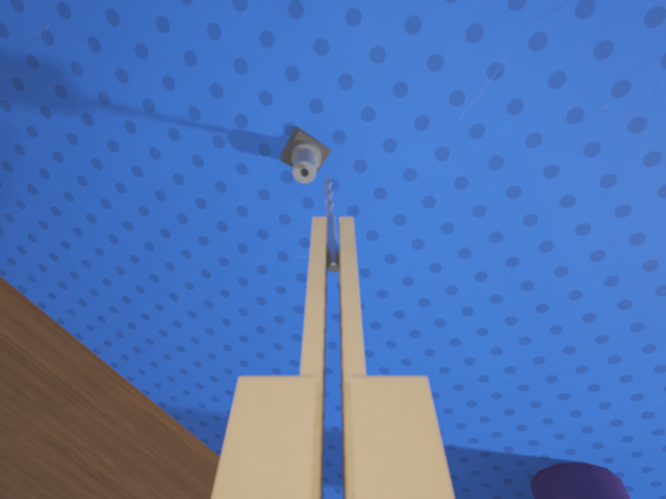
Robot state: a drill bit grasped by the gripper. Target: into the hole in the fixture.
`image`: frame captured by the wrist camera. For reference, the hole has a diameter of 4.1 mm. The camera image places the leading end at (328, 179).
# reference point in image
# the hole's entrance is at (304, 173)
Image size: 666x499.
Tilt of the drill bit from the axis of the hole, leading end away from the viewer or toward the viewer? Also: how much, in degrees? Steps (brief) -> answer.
Leading end at (328, 179)
50 mm back along its center line: (332, 244)
If it were straight, that would be at (326, 244)
The difference has a component of 0.6 px toward the viewer
At about 2.4 px/mm, that's 0.6 / 2.4 = 0.2 mm
Its tail end leans asin(0.2 / 50) = 0° that way
So: 0°

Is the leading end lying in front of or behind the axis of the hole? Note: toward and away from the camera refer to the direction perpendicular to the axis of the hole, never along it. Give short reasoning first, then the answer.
Leading end at (328, 179), hole at (304, 173)
Gap along the axis ≈ 9.8 mm
Pushed straight in, it lands at (328, 170)
Its miss has a component of 5.3 px toward the viewer
Scale that way ≈ 1.97 px/mm
Offset = 5.3 / 1.97 = 2.7 mm
So: In front

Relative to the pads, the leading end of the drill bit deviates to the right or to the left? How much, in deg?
Left, 2°

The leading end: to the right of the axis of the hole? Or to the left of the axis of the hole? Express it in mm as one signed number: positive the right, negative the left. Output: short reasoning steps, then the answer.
Leading end at (328, 179), hole at (304, 173)
Gap along the axis ≈ 9.8 mm
Pushed straight in, it lands at (328, 170)
Its miss has a component of 24.0 px to the right
Scale that way ≈ 2.14 px/mm
Offset = 24.0 / 2.14 = 11.2 mm
So: 11.2

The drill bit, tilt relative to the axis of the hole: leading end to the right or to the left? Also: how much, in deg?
Left, 2°

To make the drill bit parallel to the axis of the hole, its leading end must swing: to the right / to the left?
Right

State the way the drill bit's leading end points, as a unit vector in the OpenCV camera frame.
[-0.04, -0.59, 0.81]

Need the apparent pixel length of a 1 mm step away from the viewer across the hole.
2.0

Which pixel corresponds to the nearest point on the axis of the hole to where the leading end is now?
(302, 182)
